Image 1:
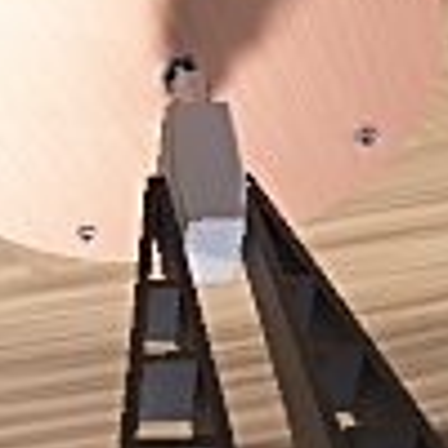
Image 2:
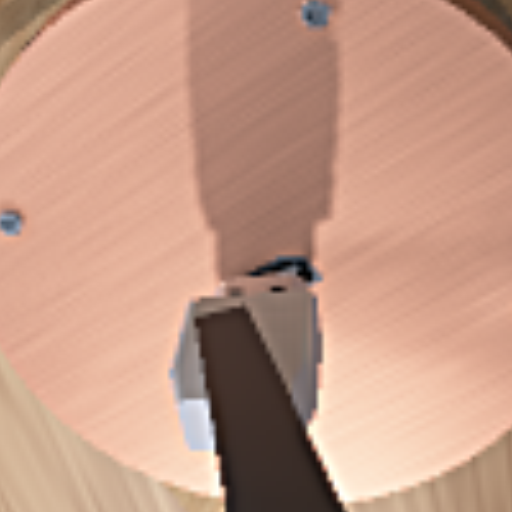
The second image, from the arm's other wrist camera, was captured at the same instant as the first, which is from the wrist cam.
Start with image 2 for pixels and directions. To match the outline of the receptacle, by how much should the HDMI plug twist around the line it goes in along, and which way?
Anticlockwise, 27.2°.
